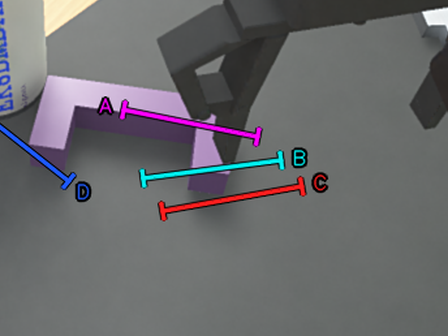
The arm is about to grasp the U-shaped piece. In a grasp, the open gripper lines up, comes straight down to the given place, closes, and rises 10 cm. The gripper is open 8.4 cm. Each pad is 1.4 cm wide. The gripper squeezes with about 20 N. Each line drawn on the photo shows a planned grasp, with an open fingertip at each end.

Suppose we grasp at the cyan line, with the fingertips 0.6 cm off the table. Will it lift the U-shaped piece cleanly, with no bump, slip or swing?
Yes.
